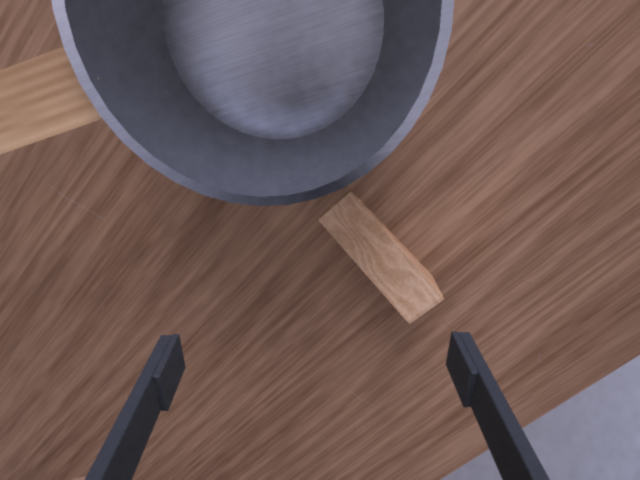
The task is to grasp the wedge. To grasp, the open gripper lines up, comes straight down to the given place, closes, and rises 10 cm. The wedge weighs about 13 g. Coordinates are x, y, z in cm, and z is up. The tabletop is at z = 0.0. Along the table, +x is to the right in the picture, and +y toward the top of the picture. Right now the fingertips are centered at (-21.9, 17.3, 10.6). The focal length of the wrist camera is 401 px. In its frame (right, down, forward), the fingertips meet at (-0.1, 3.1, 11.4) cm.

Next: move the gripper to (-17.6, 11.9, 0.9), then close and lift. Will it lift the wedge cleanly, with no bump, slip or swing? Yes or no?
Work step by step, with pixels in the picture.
Open fingertips: (325, 306) and (458, 304)
Their height above the table: 0.9 cm
Way in: clear.
The fingers overlap it by 1.5 cm from their tips.
They meet a corner or a slope.
That's too steep for friction to hold.
Answer: No
